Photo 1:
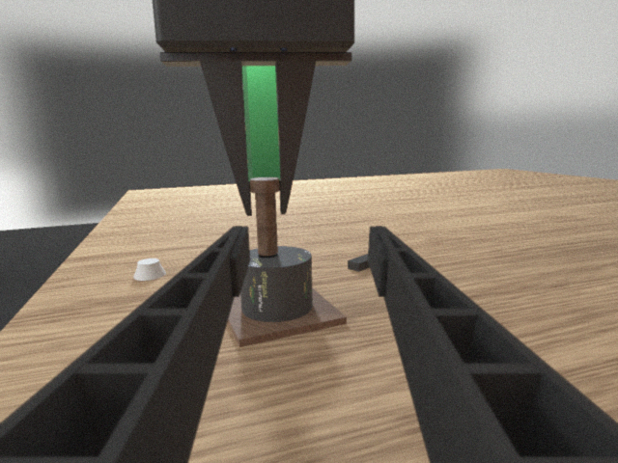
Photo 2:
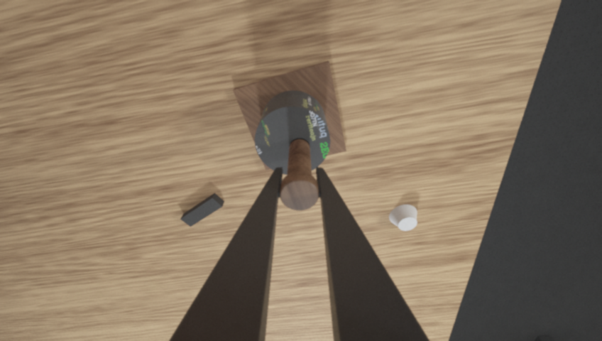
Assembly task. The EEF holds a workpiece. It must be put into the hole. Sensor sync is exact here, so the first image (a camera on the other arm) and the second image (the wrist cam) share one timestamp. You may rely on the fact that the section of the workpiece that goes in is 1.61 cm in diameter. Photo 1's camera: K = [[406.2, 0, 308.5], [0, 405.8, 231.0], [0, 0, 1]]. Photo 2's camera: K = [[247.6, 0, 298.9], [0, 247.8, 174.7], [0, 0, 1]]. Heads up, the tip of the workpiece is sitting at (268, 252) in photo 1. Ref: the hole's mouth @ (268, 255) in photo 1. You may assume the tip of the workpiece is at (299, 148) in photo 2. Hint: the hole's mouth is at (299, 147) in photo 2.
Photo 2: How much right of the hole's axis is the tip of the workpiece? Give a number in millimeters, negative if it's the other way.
0
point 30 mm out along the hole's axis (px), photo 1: (266, 218)
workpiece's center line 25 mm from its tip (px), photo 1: (266, 222)
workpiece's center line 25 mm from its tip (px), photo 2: (299, 165)
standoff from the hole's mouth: 2 mm
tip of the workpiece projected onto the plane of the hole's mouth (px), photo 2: (299, 147)
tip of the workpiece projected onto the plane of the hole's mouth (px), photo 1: (268, 255)
